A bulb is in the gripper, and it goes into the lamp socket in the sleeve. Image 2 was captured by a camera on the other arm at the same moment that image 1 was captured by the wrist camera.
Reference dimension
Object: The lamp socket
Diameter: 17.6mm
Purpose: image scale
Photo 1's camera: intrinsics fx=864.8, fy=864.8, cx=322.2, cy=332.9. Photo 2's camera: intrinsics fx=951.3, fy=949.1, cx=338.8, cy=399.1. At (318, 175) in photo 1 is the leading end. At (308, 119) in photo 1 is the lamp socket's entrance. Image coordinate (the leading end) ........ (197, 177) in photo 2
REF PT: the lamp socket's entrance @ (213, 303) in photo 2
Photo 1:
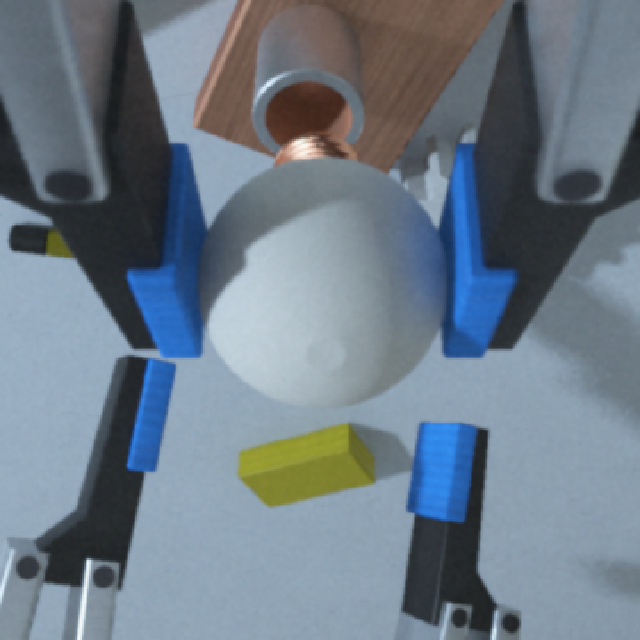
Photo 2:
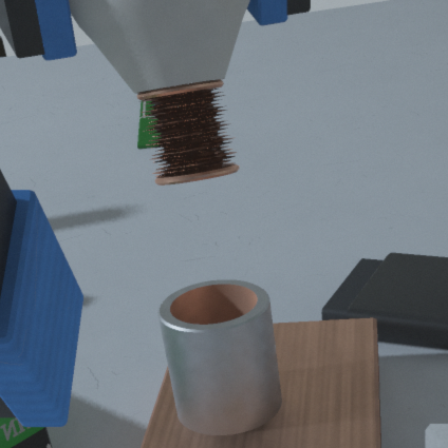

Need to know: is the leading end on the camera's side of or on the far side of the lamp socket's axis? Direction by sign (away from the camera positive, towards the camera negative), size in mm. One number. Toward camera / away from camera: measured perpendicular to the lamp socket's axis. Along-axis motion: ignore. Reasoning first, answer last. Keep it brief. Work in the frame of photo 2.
Photo 2: leading end at (197, 177), lamp socket at (213, 303)
Photo 1: leading end at (318, 175), lamp socket at (308, 119)
Let g be the gap along the axis, d the offset away from photo 2's camera, and s the offset to the right in photo 2
s ≈ 0.7 mm
In photo 2 it looks 24.2 mm out along the axis: 0.9 g + 0.44 d = 24.2
In photo 1 it looks 9.6 mm out along the axis: 0.58 g - 0.8 d + 0.17 s = 9.6
Solving: g = 24.1 mm, d = 5.6 mm
=> +5.6
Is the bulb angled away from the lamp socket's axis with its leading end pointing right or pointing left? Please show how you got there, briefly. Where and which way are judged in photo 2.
Leading end at (197, 177)
30 mm back along its center line: (164, 12)
If it were straight, that would be at (172, 13)
The difference has a component of 7.2 px left
At about 5.64 px/mm, that's 7.2 / 5.64 = 1.3 mm
Its rear end leans asin(1.3 / 30) = 2° that way, so its leading end points right
=> Right
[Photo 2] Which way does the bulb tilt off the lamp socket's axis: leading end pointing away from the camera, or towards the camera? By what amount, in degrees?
Towards, 15°
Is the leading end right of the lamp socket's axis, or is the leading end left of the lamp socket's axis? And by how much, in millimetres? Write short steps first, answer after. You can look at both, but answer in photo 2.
Leading end at (197, 177), lamp socket at (213, 303)
Gap along the axis ≈ 24.2 mm
Pushed straight in, it lands at (215, 290)
Its miss has a component of 3.7 px right
Scale that way ≈ 4.95 px/mm
Offset = 3.7 / 4.95 = 0.7 mm
=> Right, 0.7 mm
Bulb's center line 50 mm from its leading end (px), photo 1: (324, 330)
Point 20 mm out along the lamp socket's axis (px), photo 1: (307, 183)
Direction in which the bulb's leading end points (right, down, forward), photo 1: [-0.02, -0.56, 0.83]
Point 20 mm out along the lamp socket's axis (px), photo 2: (198, 209)
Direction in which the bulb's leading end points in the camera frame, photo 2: [0.15, 0.94, 0.31]
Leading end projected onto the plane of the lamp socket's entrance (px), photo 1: (318, 96)
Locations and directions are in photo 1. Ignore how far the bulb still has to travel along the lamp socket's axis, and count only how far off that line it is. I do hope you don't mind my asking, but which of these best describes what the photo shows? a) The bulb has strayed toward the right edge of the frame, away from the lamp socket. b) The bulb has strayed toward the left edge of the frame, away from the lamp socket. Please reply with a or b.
a
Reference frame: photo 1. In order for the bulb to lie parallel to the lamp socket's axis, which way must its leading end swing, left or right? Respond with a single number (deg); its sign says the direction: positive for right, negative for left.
+1
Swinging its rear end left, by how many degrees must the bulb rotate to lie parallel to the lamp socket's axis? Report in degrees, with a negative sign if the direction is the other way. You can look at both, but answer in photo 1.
+1
